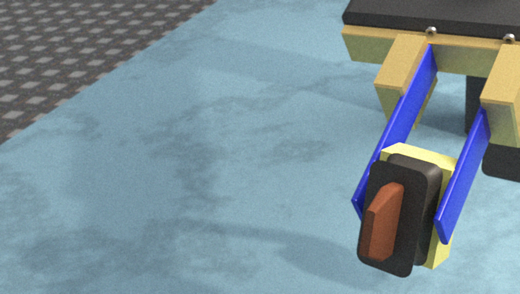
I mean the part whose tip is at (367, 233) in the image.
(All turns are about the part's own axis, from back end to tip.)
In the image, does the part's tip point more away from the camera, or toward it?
toward
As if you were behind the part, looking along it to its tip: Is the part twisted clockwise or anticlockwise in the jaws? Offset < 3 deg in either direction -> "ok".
anticlockwise
